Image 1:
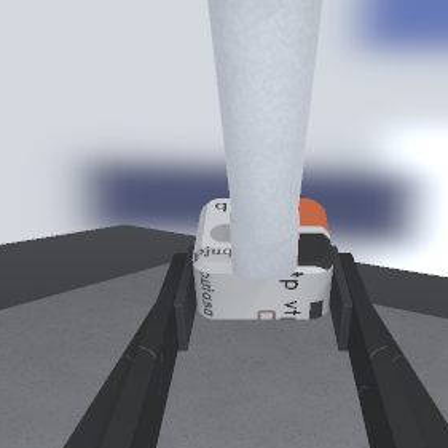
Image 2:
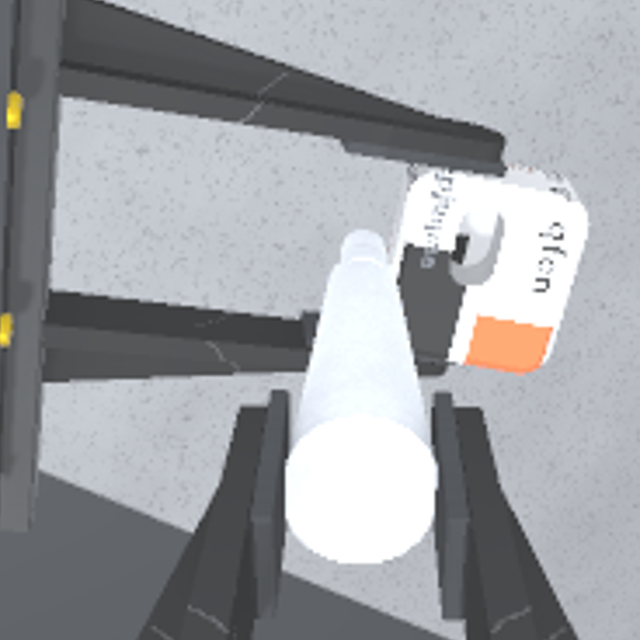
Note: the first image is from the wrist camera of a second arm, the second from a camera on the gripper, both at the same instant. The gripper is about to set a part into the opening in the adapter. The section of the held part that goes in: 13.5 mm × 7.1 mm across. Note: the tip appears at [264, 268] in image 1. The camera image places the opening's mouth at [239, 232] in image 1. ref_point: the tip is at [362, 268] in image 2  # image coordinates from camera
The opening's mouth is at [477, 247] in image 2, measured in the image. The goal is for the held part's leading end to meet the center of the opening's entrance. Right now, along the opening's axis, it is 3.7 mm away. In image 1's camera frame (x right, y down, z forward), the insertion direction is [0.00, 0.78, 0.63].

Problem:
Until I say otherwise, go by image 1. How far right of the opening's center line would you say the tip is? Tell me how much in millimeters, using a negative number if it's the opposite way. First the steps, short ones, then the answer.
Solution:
Tip at [264, 268], opening at [239, 232]
Gap along the axis ≈ 3.7 mm
Pushed straight in, it lands at [264, 282]
Its miss has a component of 24.2 px right
Scale that way ≈ 4.45 px/mm
Offset = 24.2 / 4.45 = 5.4 mm
=> 5.4
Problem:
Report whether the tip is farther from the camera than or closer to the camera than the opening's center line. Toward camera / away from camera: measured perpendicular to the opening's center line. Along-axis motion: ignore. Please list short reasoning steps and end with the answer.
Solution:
Image 1: tip at [264, 268], opening at [239, 232]
Image 2: tip at [362, 268], opening at [477, 247]
Let g be the gap along the axis, d the offset away from image 1's camera, and s the offset to the right in image 1
s ≈ 5.4 mm
In image 1 it looks -7.5 mm out along the axis: 0.82 g + 0.57 d - 0.02 s = -7.5
In image 2 it looks -18.8 mm across the axis (right is positive): 0.9 d - 0.44 s = -18.8
Solving: g = 3.7 mm, d = -18.2 mm
=> closer
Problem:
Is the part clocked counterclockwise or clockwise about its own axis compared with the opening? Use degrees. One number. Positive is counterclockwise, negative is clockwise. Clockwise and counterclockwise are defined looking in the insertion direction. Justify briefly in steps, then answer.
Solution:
Across its tip, its midline runs from [234, 271] to [294, 266]
Matched to the opening, that would run from [234, 268] to [295, 268]
So it's rolled about 8° counterclockwise
=> 8
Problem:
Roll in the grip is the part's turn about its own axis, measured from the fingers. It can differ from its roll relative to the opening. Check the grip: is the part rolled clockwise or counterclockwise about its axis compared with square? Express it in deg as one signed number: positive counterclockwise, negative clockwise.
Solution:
-3
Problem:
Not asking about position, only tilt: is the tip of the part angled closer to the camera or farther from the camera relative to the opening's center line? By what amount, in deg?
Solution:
0°
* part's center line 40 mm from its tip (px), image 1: [265, 70]
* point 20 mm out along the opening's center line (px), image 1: [236, 155]
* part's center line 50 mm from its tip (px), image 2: [361, 411]
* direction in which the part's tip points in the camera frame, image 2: [-0.02, -0.50, 0.87]
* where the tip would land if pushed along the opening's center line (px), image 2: [362, 260]
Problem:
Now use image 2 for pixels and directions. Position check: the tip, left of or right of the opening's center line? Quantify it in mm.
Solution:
left, 19.1 mm
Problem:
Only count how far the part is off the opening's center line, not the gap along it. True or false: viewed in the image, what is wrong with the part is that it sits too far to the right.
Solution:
False
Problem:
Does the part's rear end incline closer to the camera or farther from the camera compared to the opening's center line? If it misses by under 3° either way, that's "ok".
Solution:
ok
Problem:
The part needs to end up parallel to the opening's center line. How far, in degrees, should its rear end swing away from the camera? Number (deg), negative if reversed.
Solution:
0
